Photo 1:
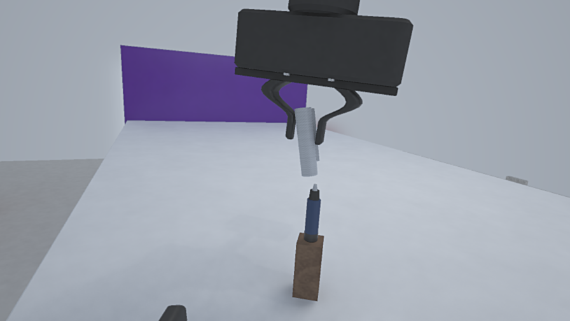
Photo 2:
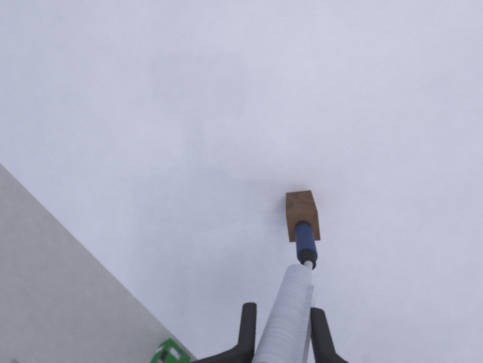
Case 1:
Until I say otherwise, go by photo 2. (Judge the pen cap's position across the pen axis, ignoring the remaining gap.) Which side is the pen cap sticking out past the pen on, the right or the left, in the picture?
left

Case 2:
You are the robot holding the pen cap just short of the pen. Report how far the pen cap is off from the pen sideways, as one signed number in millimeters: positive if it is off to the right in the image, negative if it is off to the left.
-5.2 mm

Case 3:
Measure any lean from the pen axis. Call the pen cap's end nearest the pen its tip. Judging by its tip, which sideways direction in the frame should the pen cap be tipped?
Left

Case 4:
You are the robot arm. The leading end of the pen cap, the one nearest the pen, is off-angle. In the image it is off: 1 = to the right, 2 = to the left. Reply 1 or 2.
1

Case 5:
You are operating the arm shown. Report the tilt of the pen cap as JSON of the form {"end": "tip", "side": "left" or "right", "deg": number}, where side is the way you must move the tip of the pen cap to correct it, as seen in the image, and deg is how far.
{"end": "tip", "side": "left", "deg": 10.8}

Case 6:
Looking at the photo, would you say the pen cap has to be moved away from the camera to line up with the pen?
Yes

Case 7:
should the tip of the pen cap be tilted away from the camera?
no
